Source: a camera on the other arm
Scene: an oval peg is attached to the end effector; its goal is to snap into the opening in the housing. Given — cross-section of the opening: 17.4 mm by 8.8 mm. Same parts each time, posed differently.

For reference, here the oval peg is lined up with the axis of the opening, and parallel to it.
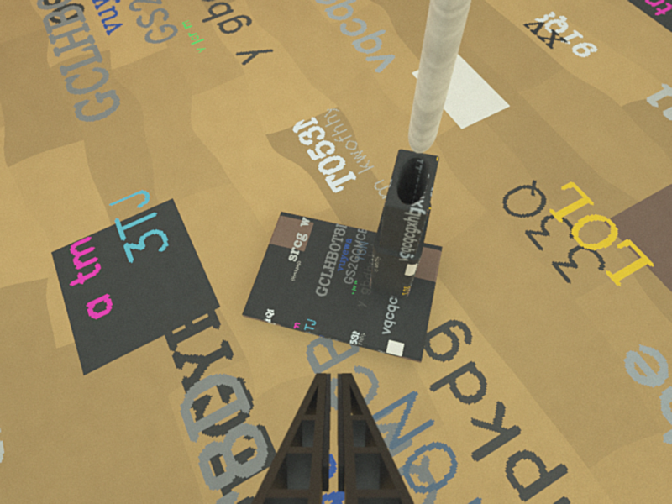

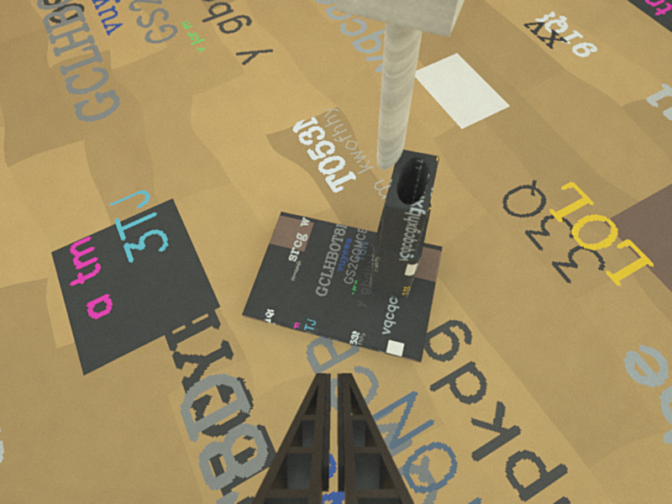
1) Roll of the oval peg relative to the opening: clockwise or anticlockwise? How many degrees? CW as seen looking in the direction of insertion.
Clockwise, 7 degrees
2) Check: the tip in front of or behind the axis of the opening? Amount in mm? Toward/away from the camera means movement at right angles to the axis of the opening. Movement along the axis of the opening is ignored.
Behind, 8.5 mm
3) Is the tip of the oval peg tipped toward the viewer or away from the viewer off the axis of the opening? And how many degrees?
Away, 3 degrees
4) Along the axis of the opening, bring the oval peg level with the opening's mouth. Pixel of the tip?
(390, 153)
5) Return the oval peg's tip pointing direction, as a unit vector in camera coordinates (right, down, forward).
[0.05, 0.40, 0.92]

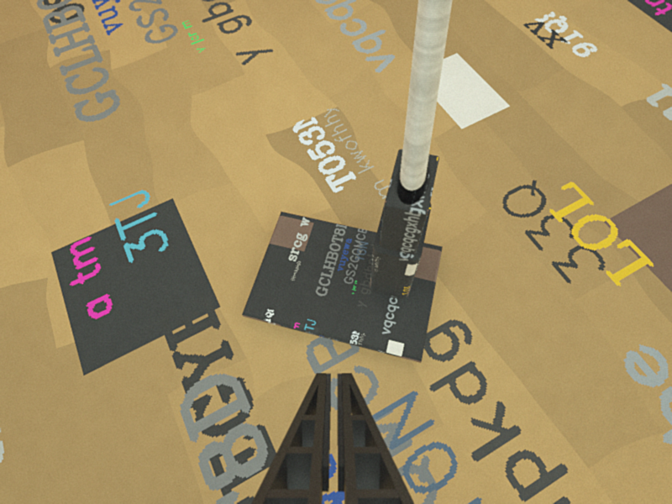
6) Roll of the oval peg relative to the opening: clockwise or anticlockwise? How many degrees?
Anticlockwise, 4 degrees
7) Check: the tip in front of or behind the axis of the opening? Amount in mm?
In front, 1.6 mm
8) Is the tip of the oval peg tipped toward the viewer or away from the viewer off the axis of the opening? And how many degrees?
Toward, 21 degrees
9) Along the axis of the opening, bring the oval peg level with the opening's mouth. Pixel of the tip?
(411, 183)
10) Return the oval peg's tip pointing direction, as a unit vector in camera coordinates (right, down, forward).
[0.01, 0.74, 0.68]

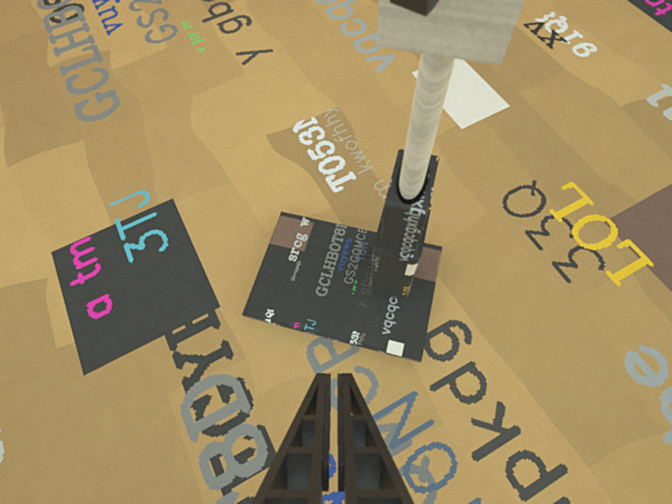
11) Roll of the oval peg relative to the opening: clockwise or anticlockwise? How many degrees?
0 degrees
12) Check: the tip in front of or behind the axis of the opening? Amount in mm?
Behind, 0.5 mm
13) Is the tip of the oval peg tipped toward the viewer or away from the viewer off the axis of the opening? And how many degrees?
0 degrees
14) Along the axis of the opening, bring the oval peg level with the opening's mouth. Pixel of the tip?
(412, 177)
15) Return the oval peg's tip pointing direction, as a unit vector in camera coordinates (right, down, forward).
[0.03, 0.44, 0.90]
